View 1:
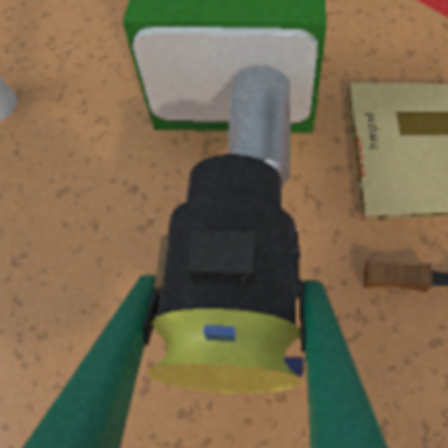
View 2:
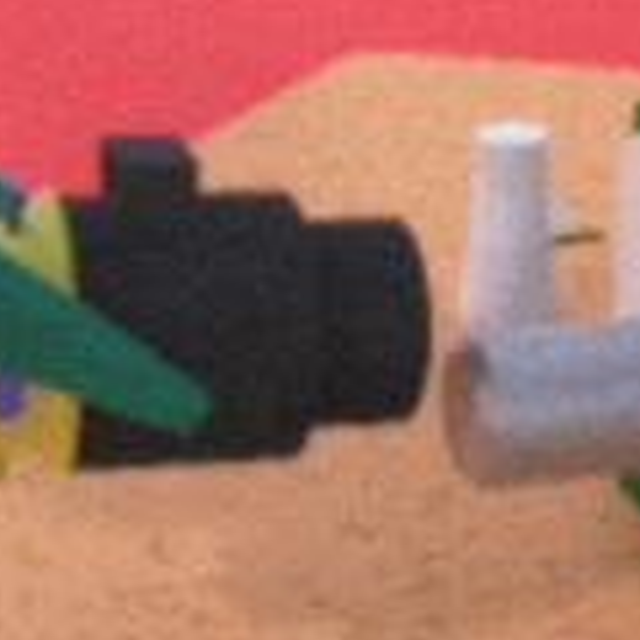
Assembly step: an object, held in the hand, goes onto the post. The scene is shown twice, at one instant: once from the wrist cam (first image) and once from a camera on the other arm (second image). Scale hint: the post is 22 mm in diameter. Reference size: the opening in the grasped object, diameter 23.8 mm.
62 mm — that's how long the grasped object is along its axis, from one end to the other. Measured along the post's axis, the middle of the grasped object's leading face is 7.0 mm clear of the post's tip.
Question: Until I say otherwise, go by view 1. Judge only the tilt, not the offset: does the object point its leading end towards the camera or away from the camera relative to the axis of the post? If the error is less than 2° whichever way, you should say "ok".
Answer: Away

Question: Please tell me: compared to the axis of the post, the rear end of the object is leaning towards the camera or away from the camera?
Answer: Towards

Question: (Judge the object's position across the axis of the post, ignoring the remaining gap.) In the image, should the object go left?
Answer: No

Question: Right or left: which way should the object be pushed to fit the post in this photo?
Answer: It should be pushed to the right.

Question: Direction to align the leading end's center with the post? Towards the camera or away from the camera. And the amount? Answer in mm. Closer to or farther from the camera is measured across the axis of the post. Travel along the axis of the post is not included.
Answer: 12 mm away

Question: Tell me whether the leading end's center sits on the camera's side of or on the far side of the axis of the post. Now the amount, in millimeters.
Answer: 12 mm to the camera's side

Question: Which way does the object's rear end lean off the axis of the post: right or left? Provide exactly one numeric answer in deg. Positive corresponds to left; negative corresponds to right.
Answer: 0
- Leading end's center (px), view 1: [235, 180]
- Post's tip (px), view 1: [257, 180]
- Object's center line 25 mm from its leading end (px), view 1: [230, 254]
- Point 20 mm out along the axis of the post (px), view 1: [255, 235]
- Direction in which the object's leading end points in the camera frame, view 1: [0.01, -0.79, 0.61]
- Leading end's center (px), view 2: [398, 320]
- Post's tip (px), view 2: [460, 415]
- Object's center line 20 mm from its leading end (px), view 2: [258, 326]
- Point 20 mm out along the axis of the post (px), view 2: [321, 432]
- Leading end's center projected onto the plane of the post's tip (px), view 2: [446, 314]
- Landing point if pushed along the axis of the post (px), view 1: [236, 160]

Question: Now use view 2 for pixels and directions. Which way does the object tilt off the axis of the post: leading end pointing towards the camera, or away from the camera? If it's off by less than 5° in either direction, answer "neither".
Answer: neither

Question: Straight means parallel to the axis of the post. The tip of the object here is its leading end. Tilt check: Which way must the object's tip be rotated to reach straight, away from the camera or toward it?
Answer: The tip must be rotated 2° toward the camera.

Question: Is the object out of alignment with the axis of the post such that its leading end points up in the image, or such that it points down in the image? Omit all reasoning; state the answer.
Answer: Down

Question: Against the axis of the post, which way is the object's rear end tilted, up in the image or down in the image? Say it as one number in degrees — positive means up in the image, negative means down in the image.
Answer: 4

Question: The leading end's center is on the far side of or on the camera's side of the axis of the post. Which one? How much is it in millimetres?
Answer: 1 mm to the far side
